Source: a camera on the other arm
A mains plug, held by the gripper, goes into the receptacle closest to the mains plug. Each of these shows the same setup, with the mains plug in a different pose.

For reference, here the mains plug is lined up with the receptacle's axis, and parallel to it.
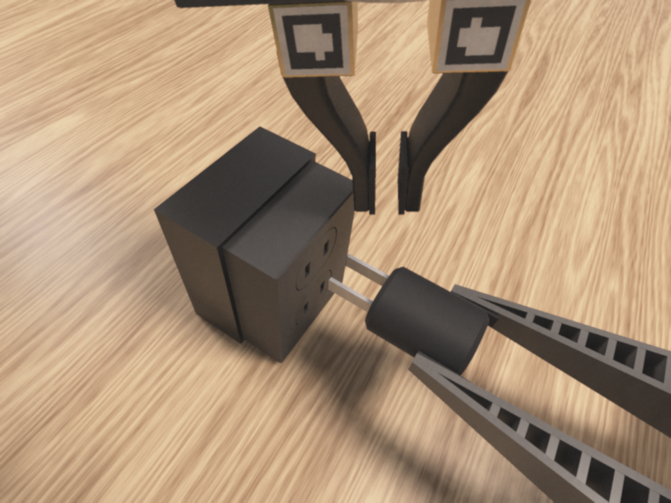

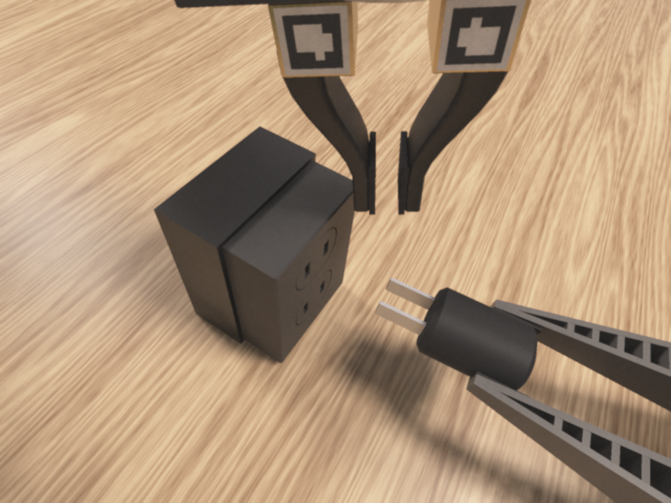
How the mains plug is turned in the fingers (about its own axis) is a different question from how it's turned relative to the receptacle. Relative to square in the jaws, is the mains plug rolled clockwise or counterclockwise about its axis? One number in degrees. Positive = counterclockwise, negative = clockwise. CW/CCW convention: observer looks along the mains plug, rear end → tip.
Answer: -9
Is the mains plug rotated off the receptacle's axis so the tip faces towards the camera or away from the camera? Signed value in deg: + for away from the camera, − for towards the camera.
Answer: -7
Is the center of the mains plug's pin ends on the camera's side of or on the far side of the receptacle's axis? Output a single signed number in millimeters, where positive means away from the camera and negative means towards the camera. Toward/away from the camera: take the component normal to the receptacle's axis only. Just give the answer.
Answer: 4.6
